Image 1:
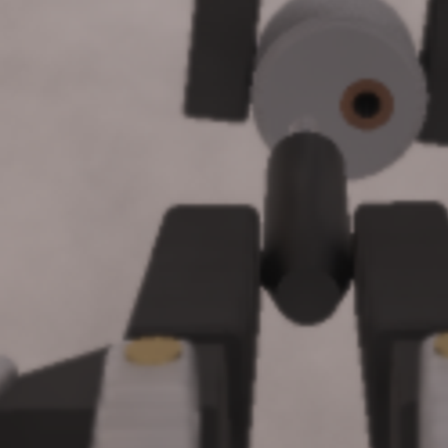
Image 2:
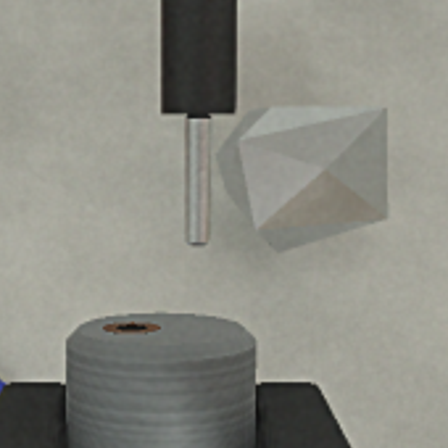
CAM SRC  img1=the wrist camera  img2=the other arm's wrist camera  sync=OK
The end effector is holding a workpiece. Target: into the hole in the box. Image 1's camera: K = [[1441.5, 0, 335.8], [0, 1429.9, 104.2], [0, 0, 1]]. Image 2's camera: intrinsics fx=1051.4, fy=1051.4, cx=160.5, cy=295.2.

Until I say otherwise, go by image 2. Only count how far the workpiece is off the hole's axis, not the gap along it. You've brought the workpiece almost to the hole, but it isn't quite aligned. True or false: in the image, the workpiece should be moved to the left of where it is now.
True
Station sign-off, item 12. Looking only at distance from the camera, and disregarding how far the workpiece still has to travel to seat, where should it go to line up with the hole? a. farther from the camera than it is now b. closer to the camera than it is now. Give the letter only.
b
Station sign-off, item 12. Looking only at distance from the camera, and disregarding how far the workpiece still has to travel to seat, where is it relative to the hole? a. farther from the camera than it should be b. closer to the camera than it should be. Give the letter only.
a
